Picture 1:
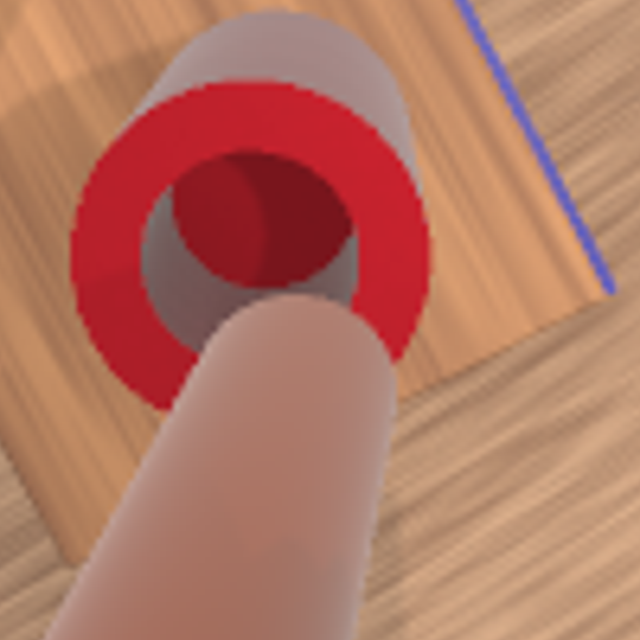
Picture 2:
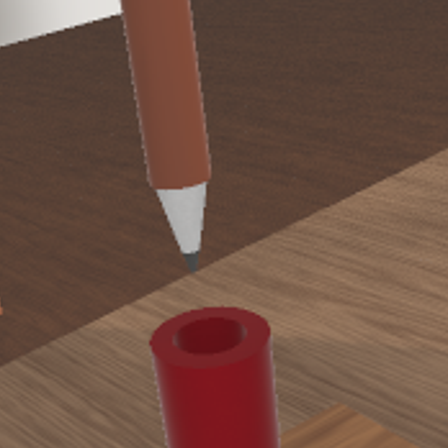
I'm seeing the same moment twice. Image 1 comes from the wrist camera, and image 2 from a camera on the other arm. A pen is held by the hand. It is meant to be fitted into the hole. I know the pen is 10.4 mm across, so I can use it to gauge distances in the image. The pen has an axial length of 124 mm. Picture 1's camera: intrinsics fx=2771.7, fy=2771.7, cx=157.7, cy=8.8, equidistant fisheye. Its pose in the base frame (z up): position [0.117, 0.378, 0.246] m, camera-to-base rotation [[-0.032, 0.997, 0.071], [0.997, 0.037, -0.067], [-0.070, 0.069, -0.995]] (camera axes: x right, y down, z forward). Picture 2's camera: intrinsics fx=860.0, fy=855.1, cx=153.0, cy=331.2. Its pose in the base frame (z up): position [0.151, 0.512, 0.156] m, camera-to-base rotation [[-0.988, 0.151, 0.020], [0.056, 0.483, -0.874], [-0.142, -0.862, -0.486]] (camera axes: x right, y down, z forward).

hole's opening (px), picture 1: (250, 259)
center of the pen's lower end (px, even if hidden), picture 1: (317, 333)
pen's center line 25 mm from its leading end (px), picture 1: (282, 431)
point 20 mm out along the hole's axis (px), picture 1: (236, 316)
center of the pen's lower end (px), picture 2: (193, 271)
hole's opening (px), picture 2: (209, 335)
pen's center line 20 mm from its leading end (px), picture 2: (177, 159)
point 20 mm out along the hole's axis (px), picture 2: (197, 238)
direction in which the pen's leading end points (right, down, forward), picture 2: [0.15, 0.89, 0.44]
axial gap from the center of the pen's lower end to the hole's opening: 15.7 mm
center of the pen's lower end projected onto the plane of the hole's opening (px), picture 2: (203, 348)
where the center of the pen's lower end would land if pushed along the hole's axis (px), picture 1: (320, 286)

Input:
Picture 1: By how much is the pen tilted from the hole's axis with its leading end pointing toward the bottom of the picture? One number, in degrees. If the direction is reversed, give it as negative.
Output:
0

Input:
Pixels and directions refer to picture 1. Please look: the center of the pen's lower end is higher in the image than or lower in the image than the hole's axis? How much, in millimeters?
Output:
1.7 mm lower

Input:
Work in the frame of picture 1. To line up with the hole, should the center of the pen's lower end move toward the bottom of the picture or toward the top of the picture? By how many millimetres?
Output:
1.7 mm up

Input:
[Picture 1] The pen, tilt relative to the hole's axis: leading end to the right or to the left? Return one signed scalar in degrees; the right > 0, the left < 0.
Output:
3

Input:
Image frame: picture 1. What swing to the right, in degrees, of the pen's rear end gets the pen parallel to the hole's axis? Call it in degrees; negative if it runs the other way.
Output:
3

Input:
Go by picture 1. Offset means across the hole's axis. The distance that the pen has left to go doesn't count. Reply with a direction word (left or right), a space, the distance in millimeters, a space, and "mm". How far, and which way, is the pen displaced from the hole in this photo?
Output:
right 4.4 mm

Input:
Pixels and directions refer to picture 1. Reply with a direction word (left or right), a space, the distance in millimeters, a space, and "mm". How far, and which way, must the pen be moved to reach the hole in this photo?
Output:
left 4.4 mm
